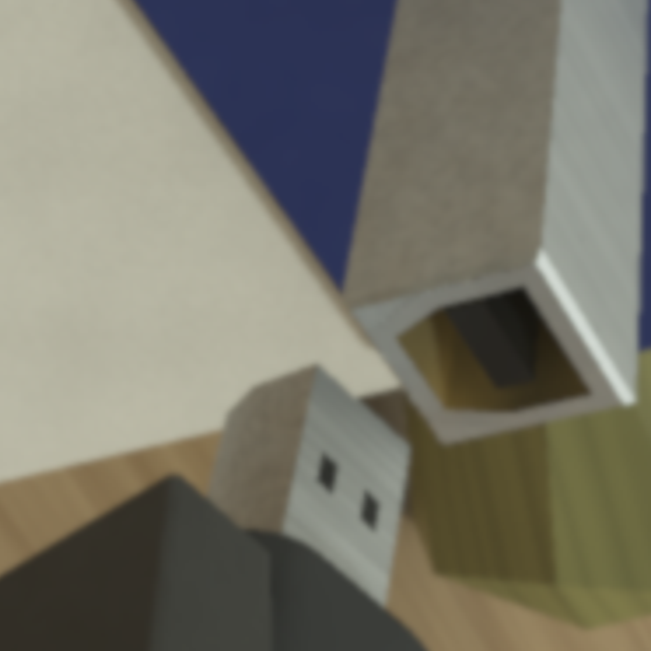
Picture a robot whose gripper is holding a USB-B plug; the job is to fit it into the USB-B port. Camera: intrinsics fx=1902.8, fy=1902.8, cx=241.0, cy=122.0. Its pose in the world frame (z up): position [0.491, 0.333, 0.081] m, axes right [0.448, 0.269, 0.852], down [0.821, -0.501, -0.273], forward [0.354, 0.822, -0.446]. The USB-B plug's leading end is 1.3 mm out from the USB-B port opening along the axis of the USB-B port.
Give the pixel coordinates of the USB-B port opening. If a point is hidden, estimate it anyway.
[488, 357]

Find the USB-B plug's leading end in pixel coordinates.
[311, 420]

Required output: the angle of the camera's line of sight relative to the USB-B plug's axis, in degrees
54

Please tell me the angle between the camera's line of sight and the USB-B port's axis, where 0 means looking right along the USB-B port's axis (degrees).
48

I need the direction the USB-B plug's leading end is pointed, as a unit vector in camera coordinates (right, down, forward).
[0.19, -0.70, 0.69]

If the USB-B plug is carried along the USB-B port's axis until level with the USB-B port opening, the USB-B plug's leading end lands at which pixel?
[315, 401]

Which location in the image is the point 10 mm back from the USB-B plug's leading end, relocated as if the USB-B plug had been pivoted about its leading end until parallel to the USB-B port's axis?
[282, 575]

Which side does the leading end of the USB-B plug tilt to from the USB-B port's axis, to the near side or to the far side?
Near side

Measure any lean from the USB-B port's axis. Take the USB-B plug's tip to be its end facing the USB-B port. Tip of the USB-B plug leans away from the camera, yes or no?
No

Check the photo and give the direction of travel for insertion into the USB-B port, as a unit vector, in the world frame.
[-0.20, 0.98, 0.00]

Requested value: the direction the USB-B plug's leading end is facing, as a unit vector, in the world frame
[-0.24, 0.97, 0.04]

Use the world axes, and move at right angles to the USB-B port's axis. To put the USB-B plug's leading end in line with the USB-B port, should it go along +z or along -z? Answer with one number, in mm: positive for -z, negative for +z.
-10

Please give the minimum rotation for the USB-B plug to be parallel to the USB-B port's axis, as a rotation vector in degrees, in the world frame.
[-2, -1, -3]

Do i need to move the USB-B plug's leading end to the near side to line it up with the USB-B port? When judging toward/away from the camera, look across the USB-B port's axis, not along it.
Yes

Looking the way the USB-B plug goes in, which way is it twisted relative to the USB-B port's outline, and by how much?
Counterclockwise, 10°

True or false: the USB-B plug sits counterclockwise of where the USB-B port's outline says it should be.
True.

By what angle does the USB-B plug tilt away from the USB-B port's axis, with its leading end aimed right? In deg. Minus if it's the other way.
1
